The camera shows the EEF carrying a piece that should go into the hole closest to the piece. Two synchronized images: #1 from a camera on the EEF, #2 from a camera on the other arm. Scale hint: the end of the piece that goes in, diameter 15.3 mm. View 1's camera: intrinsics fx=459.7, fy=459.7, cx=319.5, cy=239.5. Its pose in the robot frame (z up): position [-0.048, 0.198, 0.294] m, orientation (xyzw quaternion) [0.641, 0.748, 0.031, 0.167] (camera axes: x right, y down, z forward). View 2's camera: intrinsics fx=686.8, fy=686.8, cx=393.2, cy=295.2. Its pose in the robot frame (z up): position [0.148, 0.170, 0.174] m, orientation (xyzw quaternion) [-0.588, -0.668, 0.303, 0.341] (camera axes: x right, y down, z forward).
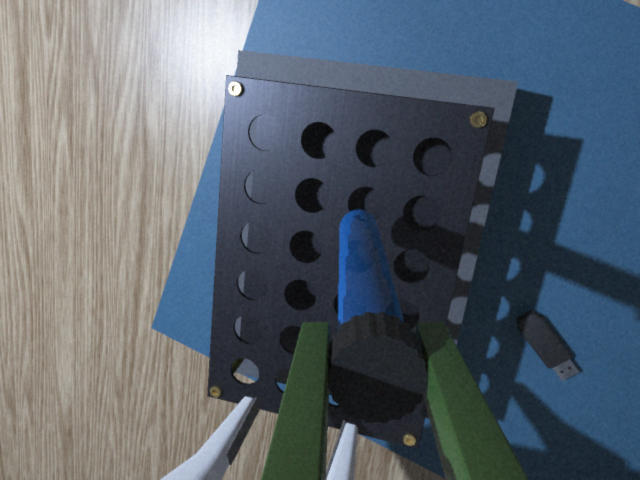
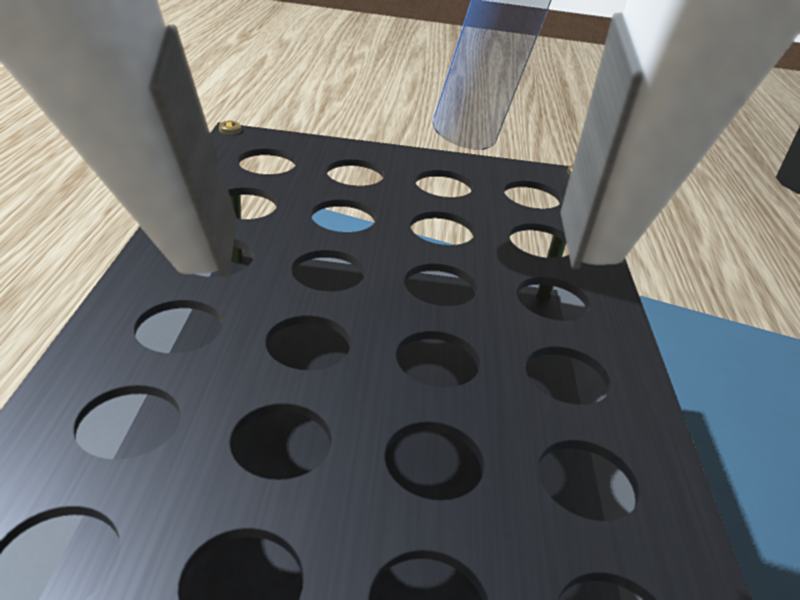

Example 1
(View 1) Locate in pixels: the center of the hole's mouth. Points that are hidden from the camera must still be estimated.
(365,204)
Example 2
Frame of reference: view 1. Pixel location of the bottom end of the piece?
(358,227)
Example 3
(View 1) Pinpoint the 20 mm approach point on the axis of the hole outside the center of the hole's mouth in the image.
(360,213)
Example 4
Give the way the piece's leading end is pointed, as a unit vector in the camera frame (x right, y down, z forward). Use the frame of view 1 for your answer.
[0.05, -0.30, 0.95]
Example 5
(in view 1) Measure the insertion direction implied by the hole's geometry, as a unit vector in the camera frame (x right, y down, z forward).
[0.21, -0.26, 0.94]
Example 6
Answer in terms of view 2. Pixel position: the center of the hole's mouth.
(442,227)
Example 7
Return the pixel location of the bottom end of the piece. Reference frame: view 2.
(462,134)
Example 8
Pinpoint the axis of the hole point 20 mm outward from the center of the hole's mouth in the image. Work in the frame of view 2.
(454,154)
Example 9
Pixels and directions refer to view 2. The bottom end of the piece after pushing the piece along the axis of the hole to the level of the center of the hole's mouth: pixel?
(445,236)
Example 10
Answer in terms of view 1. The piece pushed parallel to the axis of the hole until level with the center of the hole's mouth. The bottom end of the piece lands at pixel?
(366,213)
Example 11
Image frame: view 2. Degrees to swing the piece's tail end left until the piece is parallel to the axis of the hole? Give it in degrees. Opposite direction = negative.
9.8
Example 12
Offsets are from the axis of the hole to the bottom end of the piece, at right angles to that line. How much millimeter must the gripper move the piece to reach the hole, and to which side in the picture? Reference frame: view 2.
1.2 mm to the left
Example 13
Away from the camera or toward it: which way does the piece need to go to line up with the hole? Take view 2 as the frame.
away
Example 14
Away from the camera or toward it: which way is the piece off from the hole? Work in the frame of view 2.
toward
